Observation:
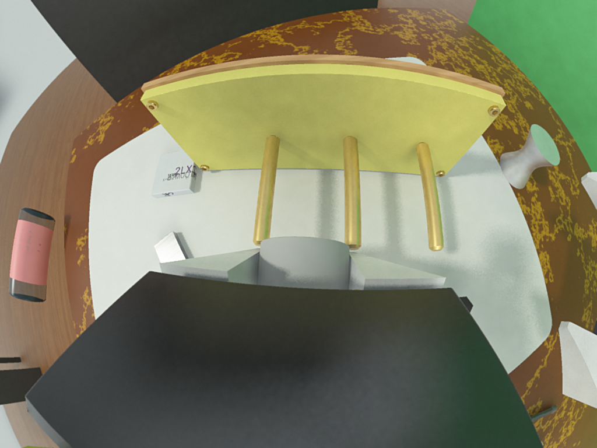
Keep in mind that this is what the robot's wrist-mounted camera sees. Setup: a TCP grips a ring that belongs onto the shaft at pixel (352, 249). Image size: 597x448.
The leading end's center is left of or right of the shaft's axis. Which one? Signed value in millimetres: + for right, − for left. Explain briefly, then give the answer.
Leading end at (305, 246), shaft at (352, 249)
Gap along the axis ≈ 0.2 mm
Pushed straight on, it lands at (305, 246)
Its miss has a component of 48.0 px left
Scale that way ≈ 2.21 px/mm
Offset = 48.0 / 2.21 = 21.7 mm
Answer: -21.7
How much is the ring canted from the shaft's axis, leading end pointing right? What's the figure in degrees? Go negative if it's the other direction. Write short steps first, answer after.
Leading end at (305, 246)
10 mm back along its center line: (303, 268)
If it were straight, that would be at (303, 268)
The difference has a component of 0.0 px right
At about 2.27 px/mm, that's 0.0 / 2.27 = 0.0 mm
Its tail end leans asin(0.0 / 10) = 0° that way
Answer: 0
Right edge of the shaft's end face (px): (358, 249)
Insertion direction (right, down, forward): [0.06, -0.96, 0.27]
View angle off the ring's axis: 79°
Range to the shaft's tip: 11.0 cm
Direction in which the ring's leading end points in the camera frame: [0.06, -0.96, 0.27]
